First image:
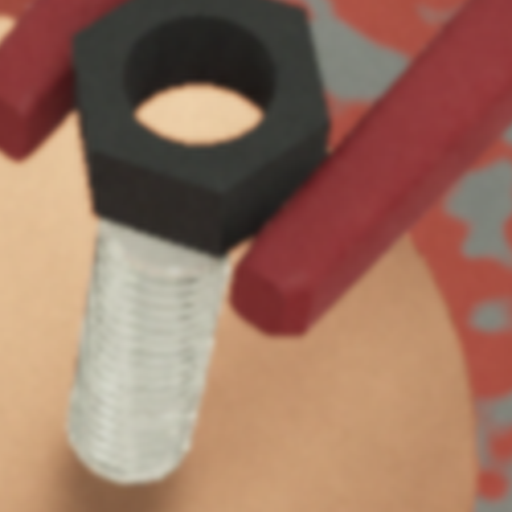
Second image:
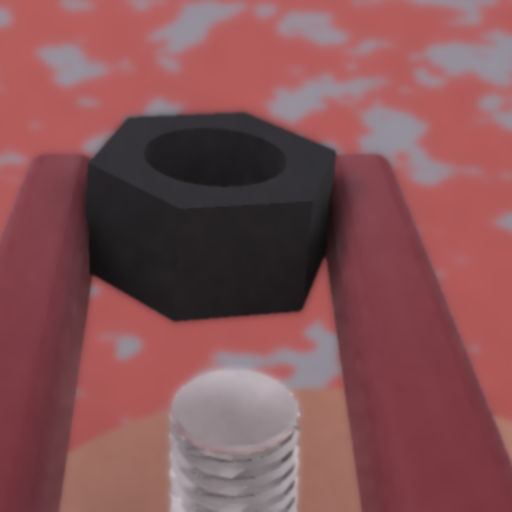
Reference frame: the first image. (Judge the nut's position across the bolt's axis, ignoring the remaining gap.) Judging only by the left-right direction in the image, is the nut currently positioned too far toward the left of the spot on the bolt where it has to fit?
No
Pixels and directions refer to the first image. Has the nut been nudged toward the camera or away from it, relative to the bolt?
Toward it
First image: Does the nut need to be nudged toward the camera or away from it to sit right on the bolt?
Away from it
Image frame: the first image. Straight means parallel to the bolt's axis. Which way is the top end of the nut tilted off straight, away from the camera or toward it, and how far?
Toward the camera, 3 degrees
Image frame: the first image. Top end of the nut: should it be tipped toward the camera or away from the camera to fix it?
away
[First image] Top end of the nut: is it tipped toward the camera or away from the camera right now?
toward
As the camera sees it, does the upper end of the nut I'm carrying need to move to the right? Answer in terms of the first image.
Yes
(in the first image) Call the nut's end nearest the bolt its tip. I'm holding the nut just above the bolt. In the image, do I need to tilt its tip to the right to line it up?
No
